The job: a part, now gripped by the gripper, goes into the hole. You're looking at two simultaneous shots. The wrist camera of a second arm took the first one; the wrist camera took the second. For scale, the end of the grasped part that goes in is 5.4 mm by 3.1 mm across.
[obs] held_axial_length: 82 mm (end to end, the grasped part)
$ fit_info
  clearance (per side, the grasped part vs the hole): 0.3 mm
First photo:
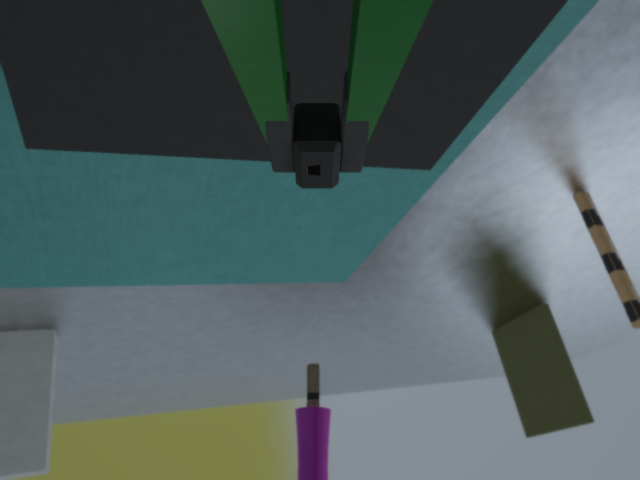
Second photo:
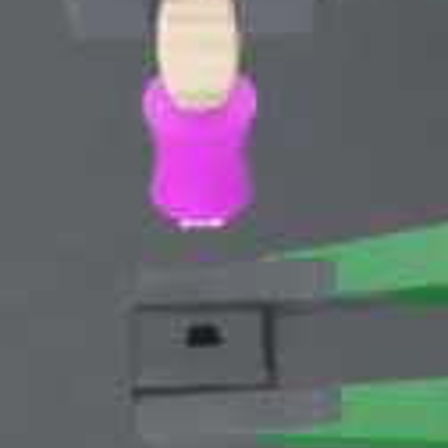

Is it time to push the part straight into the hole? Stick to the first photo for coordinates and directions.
Yes. It's lined up and straight, so push it straight in.
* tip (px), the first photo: (313, 365)
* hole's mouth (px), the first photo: (313, 170)
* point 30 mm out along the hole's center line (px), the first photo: (313, 259)
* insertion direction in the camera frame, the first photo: [0.00, -0.90, 0.43]
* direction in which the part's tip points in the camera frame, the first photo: [0.00, -0.90, 0.43]
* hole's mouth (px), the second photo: (204, 334)
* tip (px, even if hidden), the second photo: (201, 216)
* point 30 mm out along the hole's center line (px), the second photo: (203, 281)
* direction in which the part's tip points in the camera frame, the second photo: [0.01, 0.26, 0.97]
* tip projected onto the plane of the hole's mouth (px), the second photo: (204, 334)
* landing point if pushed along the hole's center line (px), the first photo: (313, 170)
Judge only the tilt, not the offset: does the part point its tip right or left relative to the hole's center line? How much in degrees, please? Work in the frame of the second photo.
0°
